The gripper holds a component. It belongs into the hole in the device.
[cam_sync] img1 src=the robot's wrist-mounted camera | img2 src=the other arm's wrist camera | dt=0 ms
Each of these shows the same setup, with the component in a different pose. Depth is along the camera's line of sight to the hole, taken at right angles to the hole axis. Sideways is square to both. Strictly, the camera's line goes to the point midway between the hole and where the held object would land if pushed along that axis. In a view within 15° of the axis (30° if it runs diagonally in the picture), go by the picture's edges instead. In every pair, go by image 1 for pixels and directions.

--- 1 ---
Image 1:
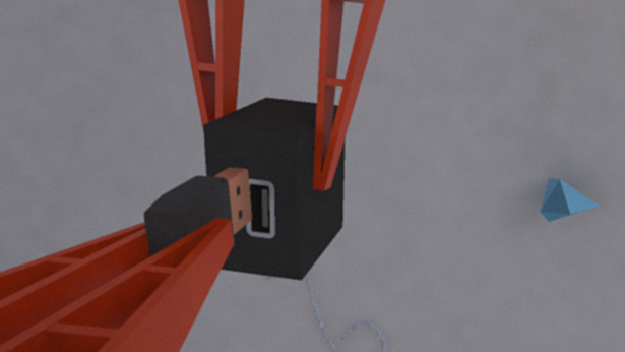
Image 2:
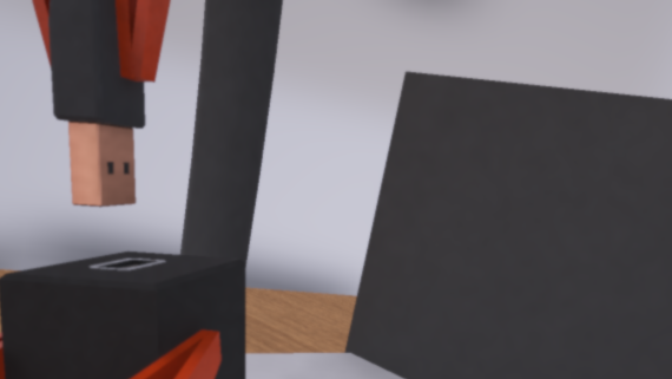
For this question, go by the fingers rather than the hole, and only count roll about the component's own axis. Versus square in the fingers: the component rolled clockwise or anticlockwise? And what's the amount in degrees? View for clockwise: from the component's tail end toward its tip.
0°
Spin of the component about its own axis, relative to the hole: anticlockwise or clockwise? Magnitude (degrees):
Anticlockwise, 3°
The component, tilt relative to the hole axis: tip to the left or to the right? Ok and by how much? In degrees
0°
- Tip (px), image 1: [240, 193]
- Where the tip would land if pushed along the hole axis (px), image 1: [258, 180]
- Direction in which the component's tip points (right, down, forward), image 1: [0.12, -0.36, 0.92]
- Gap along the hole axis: 10.0 mm

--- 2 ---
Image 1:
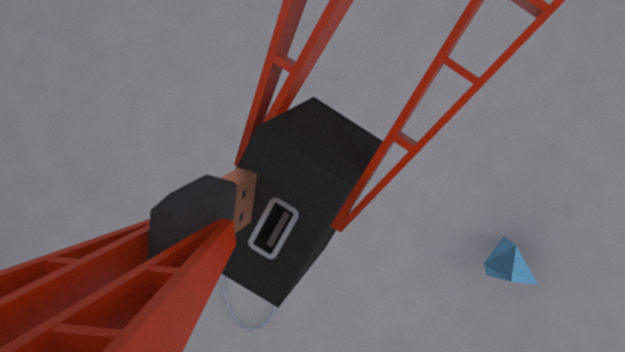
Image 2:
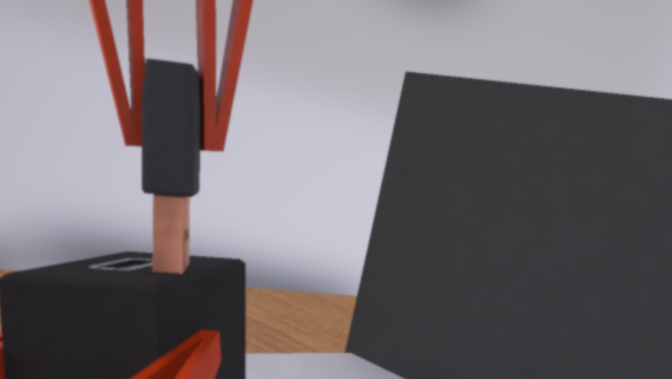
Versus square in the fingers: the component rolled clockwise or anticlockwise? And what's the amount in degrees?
Clockwise, 11°
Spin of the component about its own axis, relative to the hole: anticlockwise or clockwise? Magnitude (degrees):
Anticlockwise, 19°
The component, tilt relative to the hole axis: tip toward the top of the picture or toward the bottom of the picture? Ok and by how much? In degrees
Down, 2°
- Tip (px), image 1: [244, 195]
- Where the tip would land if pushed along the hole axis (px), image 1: [245, 194]
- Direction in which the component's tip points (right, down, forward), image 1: [0.15, -0.35, 0.93]
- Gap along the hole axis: 0.3 mm
